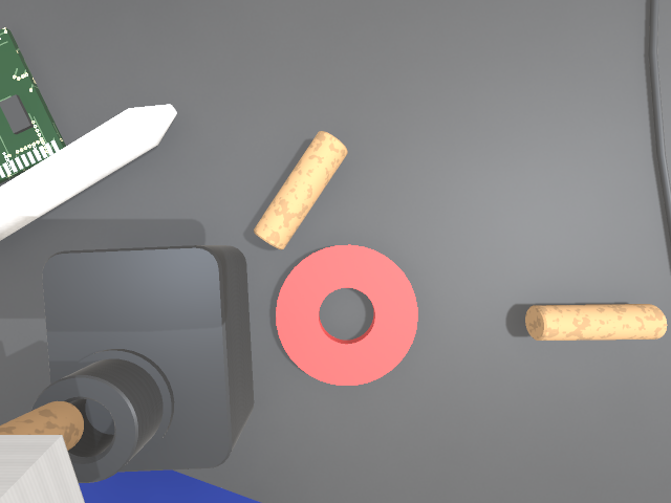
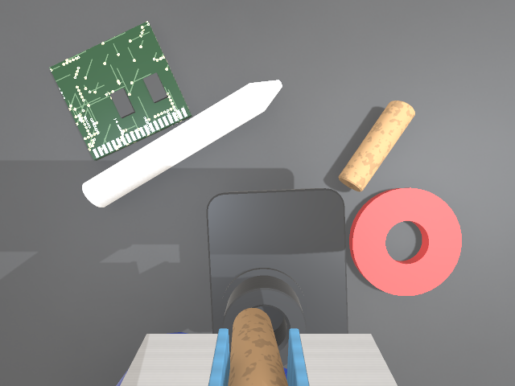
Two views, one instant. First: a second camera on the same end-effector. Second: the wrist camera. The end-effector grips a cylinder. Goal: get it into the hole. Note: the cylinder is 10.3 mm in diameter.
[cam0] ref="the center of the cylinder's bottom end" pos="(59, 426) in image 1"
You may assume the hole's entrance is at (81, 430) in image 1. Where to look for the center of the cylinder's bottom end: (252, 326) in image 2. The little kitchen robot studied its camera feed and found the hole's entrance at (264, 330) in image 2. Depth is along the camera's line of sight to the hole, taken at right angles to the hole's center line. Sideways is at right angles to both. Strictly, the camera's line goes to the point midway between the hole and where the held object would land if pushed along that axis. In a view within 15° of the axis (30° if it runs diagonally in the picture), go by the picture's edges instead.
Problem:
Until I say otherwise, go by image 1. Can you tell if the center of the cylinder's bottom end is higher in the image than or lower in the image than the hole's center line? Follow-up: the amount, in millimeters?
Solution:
Higher, 3.4 mm

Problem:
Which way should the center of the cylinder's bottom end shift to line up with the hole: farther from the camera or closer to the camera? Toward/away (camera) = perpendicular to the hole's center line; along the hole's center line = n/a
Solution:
Closer

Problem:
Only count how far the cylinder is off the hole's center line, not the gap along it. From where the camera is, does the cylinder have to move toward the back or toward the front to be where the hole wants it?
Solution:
front

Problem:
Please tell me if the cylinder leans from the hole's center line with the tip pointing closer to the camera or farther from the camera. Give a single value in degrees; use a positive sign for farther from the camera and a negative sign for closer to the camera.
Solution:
6

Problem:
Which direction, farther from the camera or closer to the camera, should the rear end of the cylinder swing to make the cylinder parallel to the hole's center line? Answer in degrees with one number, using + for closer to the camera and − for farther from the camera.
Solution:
-6
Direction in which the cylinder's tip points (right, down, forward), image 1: [-0.07, 0.06, 1.00]
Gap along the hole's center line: 1.6 mm
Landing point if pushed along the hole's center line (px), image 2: (252, 323)
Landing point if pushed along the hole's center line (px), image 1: (65, 421)

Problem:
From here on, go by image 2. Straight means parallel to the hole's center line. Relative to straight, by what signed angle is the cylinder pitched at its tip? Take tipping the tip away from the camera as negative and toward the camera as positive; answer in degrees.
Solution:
-6°
